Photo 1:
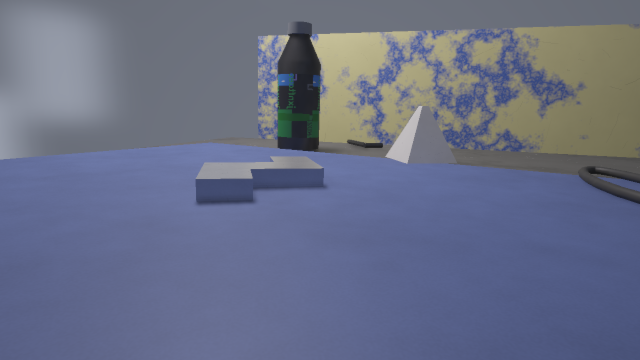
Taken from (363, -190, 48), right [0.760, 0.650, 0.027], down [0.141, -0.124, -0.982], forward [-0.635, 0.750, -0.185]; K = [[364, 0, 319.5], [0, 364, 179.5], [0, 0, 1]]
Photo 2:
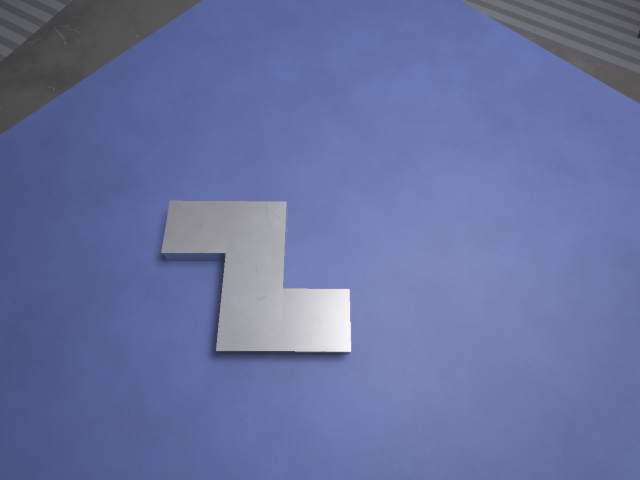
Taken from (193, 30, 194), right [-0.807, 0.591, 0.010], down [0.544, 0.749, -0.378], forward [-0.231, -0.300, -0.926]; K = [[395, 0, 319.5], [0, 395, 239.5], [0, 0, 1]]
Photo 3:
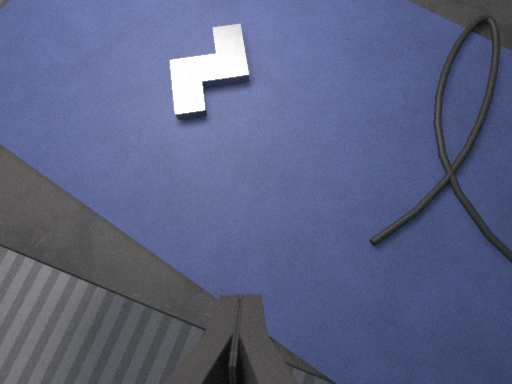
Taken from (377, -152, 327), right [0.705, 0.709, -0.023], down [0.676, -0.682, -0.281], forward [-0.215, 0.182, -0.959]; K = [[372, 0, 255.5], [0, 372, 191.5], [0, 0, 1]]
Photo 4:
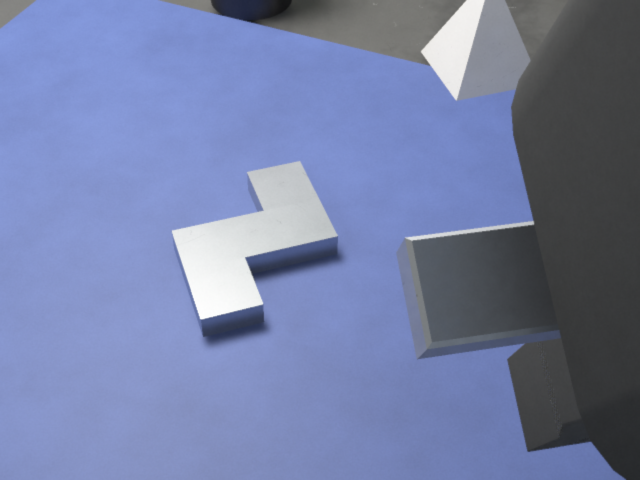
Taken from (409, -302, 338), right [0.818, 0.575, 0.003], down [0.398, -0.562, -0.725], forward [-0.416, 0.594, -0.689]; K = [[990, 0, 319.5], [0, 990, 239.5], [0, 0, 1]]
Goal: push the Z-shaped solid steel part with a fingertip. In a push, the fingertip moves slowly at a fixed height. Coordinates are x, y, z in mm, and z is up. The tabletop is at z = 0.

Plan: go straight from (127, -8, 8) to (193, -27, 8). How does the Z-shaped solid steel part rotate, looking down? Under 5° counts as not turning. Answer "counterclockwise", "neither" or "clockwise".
clockwise
